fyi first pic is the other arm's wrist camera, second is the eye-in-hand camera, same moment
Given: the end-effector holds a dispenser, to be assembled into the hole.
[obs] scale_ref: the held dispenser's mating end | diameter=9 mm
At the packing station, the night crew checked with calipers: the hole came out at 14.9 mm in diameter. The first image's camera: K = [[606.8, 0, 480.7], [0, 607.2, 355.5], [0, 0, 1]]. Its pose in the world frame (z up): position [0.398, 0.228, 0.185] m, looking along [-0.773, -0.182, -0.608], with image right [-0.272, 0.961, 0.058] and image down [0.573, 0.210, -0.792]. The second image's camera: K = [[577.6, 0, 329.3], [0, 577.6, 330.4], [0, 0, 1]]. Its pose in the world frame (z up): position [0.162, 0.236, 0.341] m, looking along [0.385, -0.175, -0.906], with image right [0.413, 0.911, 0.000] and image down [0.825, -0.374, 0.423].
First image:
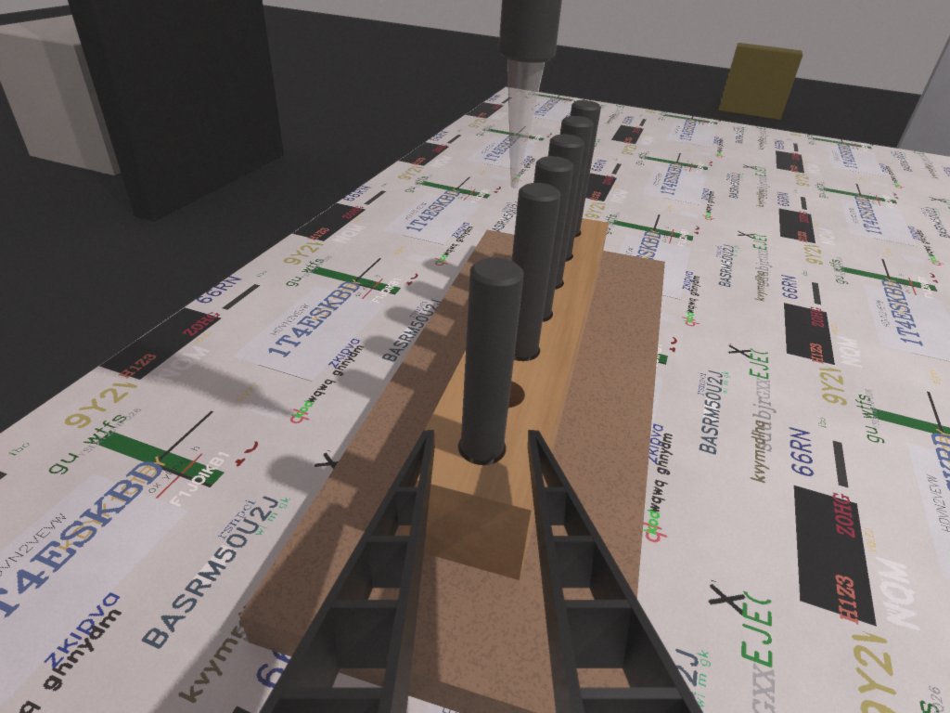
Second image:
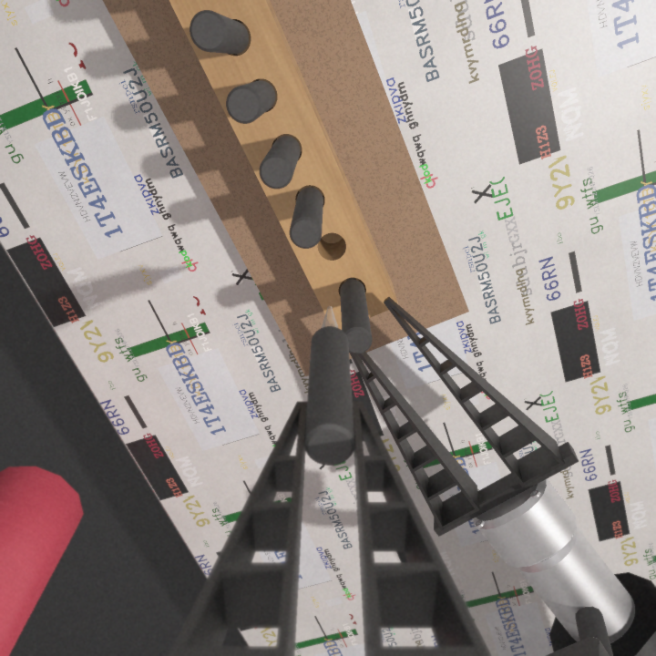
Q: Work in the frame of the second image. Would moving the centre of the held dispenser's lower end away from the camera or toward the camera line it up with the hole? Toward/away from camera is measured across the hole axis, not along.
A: Toward

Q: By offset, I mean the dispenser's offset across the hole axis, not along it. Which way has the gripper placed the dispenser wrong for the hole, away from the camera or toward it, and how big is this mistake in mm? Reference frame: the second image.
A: Away from the camera, 3.5 mm.

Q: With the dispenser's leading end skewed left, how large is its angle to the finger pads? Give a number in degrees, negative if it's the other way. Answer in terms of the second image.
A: 0

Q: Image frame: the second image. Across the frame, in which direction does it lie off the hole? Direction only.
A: left

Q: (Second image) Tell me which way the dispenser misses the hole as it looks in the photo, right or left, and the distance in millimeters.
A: Left, 1.2 millimeters
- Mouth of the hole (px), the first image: (503, 393)
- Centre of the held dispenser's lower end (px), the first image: (514, 187)
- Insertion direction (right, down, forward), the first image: [-0.06, 0.79, 0.61]
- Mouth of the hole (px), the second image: (332, 246)
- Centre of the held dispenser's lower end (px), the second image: (329, 307)
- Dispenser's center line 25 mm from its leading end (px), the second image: (329, 334)
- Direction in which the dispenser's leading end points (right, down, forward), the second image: [0.00, -0.42, 0.91]
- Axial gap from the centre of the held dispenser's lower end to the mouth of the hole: 74.0 mm
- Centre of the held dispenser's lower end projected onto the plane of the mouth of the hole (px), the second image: (329, 253)
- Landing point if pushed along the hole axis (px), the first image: (494, 396)
